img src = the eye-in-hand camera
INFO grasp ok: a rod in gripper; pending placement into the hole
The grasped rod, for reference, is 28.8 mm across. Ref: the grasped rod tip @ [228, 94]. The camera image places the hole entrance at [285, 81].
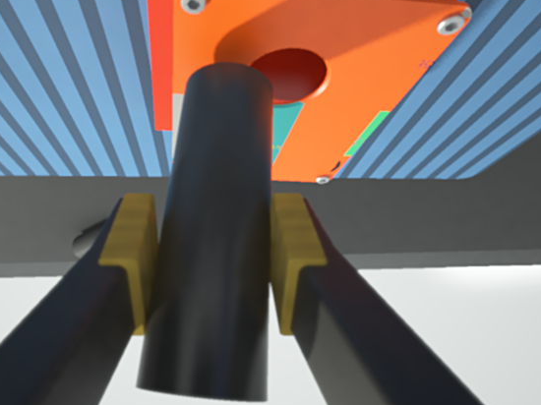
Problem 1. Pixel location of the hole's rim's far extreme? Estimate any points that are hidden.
[284, 106]
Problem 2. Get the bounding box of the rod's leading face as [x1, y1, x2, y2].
[185, 61, 273, 120]
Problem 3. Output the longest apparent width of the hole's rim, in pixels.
85 px
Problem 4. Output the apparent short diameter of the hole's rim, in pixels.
55 px
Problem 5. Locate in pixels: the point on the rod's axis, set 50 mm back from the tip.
[214, 244]
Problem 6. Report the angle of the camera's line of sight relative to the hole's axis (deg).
49.8 deg
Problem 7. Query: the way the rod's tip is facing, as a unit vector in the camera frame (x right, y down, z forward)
[0.09, -0.88, 0.47]
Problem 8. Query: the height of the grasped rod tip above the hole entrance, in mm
10.4 mm
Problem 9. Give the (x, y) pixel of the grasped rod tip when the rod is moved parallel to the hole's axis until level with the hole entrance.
[228, 69]
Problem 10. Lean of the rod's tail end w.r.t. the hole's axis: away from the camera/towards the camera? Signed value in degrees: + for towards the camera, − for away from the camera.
1.2
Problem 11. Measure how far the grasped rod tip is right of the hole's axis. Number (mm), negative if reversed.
-19.1
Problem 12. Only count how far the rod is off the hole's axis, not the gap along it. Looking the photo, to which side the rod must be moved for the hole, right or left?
Right
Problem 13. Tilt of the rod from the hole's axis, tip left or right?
right
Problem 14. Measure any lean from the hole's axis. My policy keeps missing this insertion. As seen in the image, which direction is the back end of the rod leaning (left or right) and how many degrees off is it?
Left, 5.2 degrees
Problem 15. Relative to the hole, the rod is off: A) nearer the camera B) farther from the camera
A
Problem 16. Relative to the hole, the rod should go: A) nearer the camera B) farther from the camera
B
